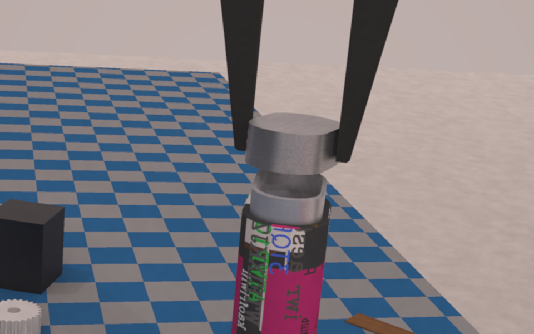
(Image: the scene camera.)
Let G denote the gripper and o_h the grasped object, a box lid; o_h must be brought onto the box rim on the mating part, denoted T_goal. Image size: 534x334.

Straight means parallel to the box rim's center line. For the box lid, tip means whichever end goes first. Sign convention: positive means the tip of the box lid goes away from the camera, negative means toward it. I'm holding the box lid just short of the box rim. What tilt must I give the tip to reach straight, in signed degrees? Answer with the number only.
2.7

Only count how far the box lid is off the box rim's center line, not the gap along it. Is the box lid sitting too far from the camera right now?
Yes
